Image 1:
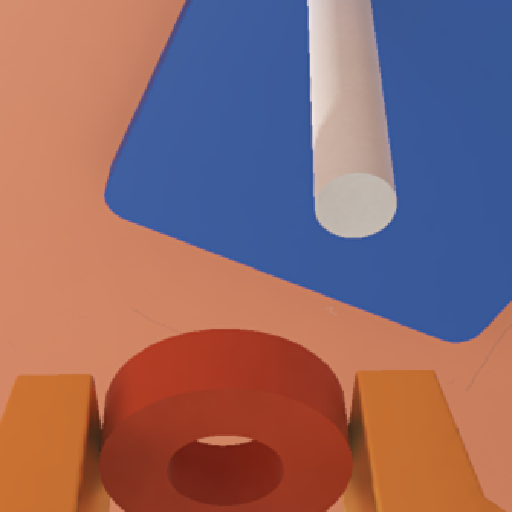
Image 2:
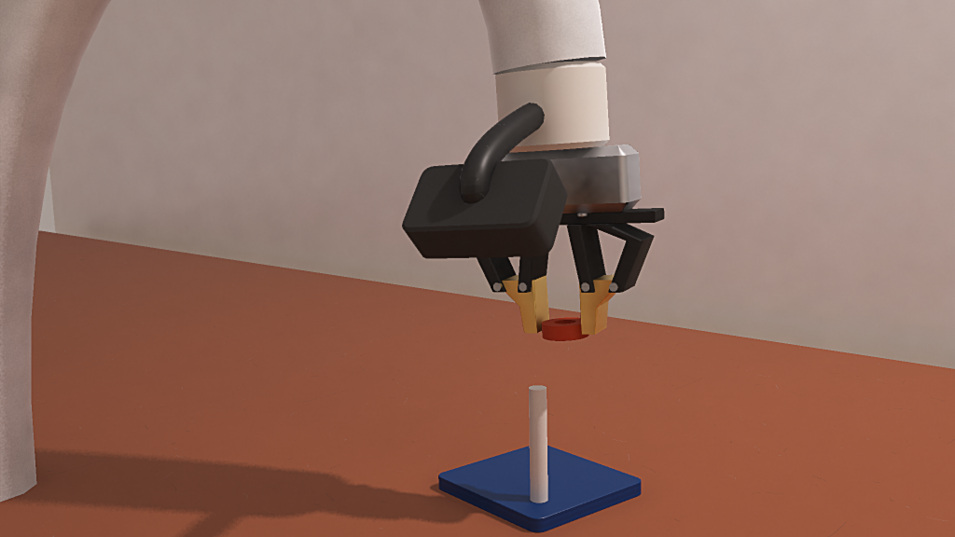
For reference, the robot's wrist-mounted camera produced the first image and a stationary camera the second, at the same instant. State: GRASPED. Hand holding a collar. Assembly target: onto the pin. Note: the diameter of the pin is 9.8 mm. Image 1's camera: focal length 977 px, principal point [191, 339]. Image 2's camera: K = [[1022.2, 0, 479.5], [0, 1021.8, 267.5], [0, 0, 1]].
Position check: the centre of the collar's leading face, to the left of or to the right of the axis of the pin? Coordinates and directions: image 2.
right
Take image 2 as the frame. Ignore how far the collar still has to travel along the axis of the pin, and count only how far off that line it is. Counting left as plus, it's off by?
-15.5 mm
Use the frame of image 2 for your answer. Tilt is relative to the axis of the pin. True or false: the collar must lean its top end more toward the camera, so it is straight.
True
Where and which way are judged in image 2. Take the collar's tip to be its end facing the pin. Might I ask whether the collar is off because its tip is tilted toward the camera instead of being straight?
Yes
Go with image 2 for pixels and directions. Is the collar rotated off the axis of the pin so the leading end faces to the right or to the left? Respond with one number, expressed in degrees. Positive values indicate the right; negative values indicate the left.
2.8
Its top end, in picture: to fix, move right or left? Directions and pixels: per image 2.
right
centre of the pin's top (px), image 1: [355, 206]
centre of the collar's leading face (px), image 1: [224, 410]
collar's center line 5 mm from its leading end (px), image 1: [225, 448]
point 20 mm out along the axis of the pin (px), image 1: [364, 321]
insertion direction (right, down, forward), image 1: [0.07, -0.71, 0.70]
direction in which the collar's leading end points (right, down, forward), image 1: [0.01, -0.72, 0.70]
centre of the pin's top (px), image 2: [537, 387]
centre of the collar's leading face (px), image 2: [565, 336]
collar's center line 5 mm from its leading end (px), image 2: [565, 327]
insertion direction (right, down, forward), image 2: [0.02, 0.99, 0.16]
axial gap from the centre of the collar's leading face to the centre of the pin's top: 28.5 mm
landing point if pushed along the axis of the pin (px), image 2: [566, 387]
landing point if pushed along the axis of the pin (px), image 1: [234, 238]
